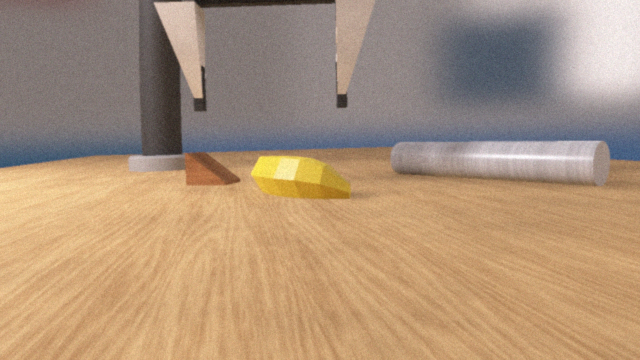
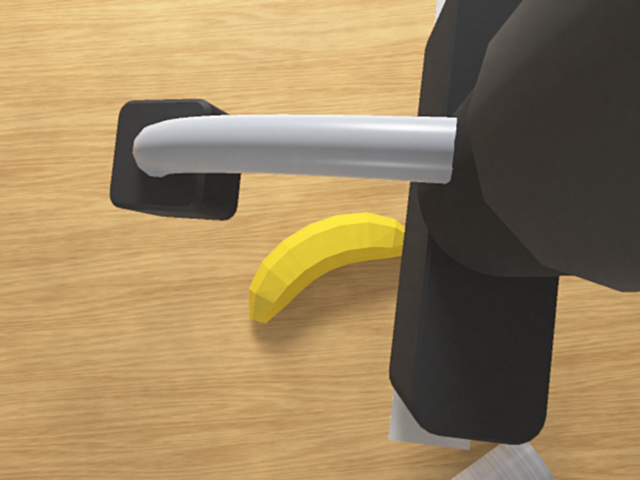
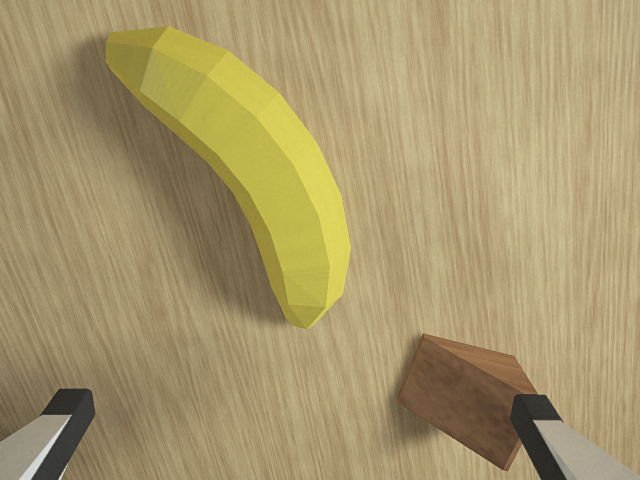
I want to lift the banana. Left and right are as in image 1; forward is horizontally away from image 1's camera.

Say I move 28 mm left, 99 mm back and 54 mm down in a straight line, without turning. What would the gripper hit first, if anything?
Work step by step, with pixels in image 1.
Path of the gripper's tip: (270, 109) to (212, 188)
Height above the table: 64 mm to 10 mm
After 82 mm, a finger hits the banana at (313, 158).
Answer: The banana
